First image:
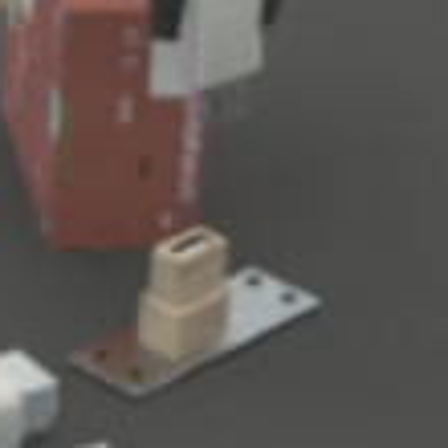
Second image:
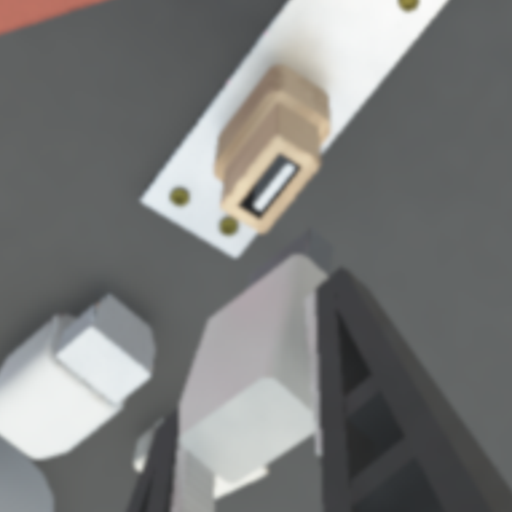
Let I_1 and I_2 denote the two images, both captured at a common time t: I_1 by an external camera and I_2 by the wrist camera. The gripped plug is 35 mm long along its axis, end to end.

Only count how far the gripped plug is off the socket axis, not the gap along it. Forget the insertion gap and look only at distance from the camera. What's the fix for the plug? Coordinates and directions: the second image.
Move it away from the camera.

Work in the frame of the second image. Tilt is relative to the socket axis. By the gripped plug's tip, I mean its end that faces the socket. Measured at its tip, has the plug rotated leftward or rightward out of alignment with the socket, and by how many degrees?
Rightward, 7°

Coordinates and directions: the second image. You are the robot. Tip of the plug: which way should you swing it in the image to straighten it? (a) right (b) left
b

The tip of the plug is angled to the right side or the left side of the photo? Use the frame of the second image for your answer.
It is angled to the right side.

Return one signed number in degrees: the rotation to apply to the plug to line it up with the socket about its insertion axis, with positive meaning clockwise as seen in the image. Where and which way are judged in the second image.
-10

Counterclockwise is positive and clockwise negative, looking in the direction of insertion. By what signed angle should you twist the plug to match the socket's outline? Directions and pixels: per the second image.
+10°

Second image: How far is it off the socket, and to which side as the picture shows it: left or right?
3.8 mm to the right

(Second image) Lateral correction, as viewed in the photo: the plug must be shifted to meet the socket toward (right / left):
Left

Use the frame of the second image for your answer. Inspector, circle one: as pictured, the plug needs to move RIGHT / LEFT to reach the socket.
Left
